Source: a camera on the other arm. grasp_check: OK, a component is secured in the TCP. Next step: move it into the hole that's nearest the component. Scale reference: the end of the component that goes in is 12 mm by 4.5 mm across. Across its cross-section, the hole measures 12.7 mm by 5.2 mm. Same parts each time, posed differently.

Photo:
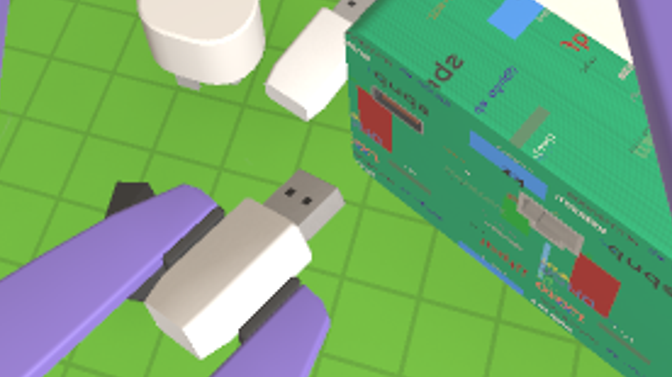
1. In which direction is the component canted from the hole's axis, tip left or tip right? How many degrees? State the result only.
right, 3°
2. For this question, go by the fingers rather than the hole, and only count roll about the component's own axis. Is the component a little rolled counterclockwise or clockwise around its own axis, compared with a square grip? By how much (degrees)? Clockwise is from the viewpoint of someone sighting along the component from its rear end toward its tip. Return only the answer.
counterclockwise, 29°
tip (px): (322, 185)
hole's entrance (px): (397, 109)
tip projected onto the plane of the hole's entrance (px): (397, 105)

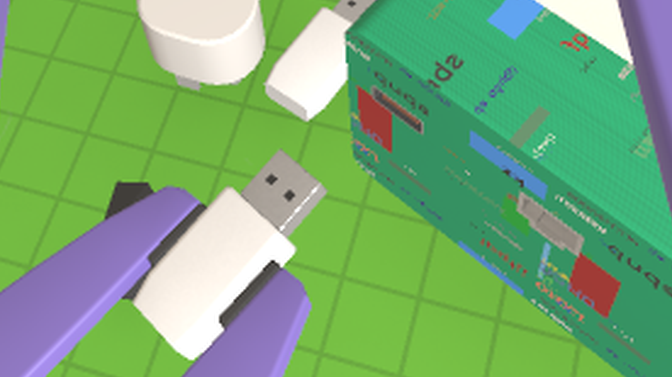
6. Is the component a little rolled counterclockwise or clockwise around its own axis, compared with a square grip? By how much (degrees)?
0°
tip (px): (303, 169)
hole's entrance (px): (397, 109)
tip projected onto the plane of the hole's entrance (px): (384, 84)

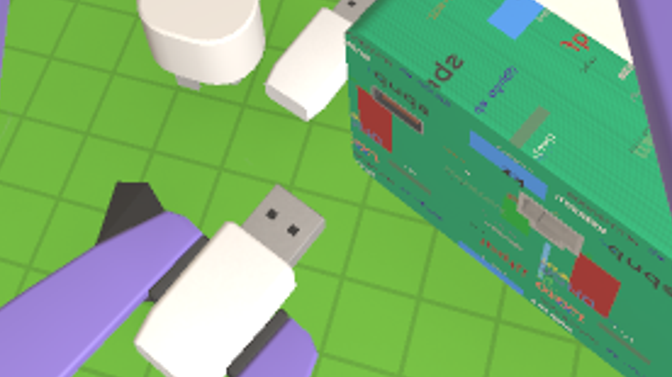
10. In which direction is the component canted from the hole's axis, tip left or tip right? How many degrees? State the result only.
left, 3°
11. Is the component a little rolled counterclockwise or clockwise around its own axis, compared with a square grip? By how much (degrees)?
counterclockwise, 9°
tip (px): (301, 204)
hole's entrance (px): (397, 109)
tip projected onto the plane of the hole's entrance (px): (395, 104)

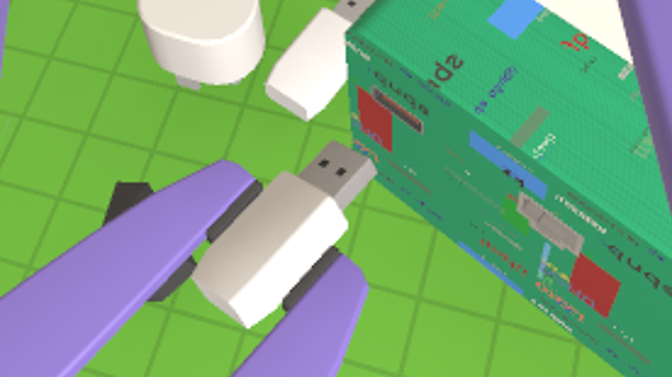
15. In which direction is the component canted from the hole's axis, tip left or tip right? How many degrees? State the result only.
0°
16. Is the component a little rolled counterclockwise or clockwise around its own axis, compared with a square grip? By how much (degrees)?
counterclockwise, 30°
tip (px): (355, 155)
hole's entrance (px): (397, 109)
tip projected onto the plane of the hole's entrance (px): (392, 115)

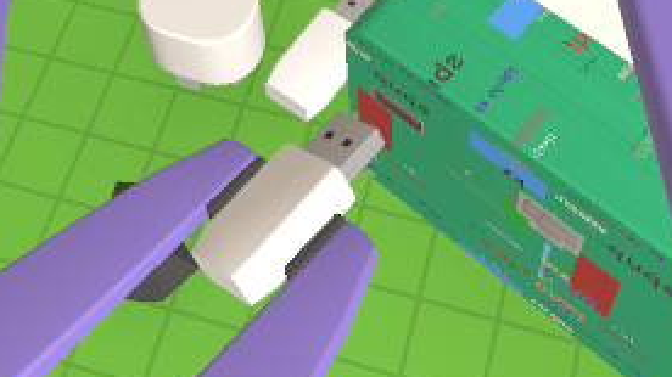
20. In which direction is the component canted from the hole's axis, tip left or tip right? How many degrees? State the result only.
0°
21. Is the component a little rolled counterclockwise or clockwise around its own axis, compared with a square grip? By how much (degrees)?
counterclockwise, 20°
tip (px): (361, 126)
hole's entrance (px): (397, 109)
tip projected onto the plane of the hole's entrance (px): (396, 88)

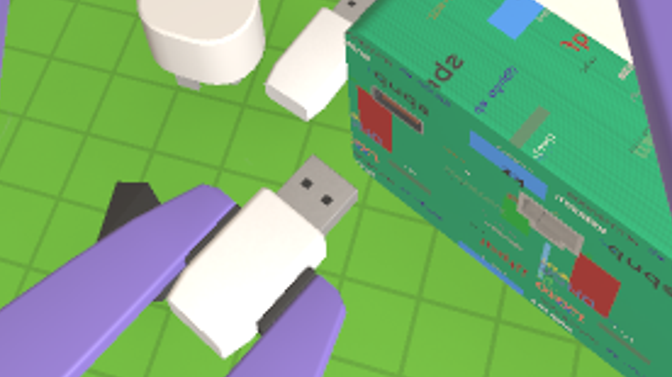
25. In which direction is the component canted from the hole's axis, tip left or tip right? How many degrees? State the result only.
0°
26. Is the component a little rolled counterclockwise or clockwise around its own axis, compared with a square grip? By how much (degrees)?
0°
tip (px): (336, 175)
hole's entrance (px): (397, 109)
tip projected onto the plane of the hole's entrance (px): (397, 109)

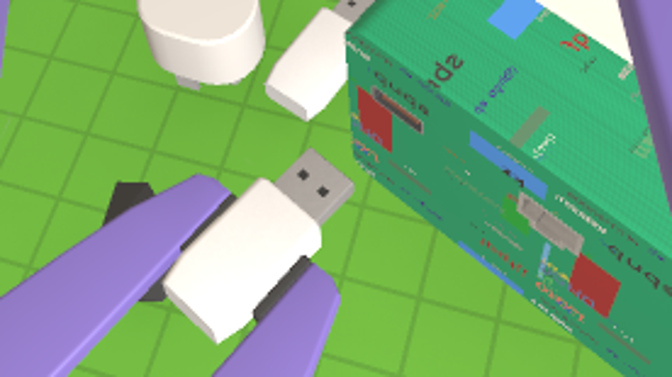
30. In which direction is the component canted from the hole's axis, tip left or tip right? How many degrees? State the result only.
right, 2°
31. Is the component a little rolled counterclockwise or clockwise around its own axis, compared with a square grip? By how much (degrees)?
0°
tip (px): (332, 168)
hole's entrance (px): (397, 109)
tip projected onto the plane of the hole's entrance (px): (388, 109)

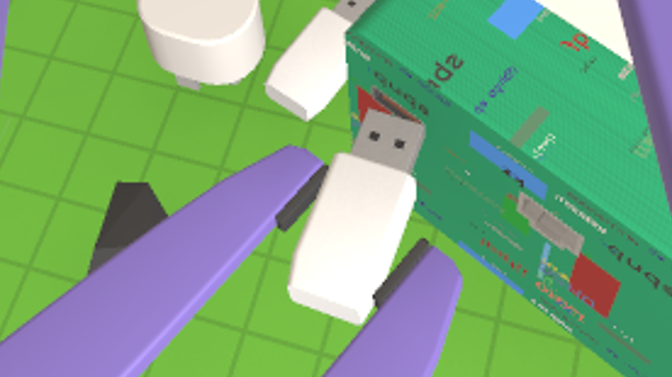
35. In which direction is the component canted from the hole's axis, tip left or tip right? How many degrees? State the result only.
left, 19°
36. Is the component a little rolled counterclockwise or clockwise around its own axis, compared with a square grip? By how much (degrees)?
0°
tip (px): (397, 121)
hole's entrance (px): (397, 109)
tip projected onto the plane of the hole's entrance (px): (407, 110)
